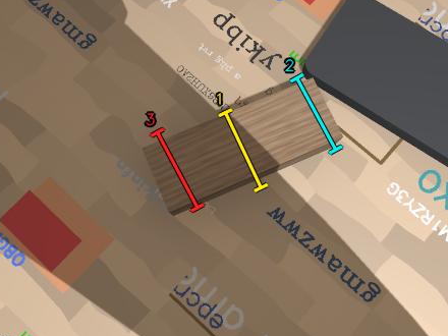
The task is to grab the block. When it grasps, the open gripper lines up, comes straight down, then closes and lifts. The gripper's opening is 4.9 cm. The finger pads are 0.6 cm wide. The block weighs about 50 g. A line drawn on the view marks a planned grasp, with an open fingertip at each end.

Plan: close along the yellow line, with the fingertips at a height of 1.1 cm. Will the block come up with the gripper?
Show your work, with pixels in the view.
Open fingertips: (225, 112) and (261, 187)
Way in: clear.
The fingers overlap it by 1.0 cm from their tips.
Width at the pads: 3.7 cm
Once gripped, the pads press on it head-on.
Weight: about 50 g
Center of mass: (241, 148), 0.1 cm horizontally from the middle of where it's gripped
The pads can hold that.
Answer: Yes.
